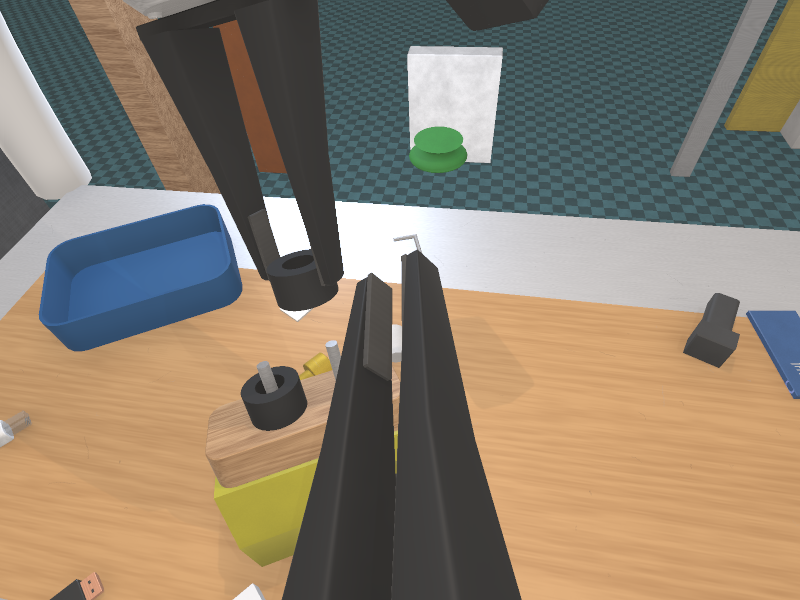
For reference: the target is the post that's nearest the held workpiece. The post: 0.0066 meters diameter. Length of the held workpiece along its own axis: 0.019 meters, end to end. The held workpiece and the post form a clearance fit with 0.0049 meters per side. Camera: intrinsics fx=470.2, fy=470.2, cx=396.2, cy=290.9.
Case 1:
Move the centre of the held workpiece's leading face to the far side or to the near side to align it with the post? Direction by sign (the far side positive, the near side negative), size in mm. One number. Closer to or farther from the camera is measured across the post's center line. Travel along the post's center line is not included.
1.5
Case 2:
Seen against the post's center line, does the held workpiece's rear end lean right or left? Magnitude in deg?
0°
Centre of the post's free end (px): (331, 343)
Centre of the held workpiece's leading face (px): (308, 295)
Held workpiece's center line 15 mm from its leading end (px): (300, 269)
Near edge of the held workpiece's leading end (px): (311, 308)
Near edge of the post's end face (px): (332, 346)
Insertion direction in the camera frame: [0.17, 0.88, 0.45]
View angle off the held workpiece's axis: 65°
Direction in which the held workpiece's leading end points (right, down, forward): [0.17, 0.88, 0.45]
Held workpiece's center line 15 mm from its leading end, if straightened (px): (300, 269)
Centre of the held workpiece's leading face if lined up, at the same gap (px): (316, 292)
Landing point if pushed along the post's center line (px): (323, 347)
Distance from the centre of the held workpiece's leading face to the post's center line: 4.7 mm
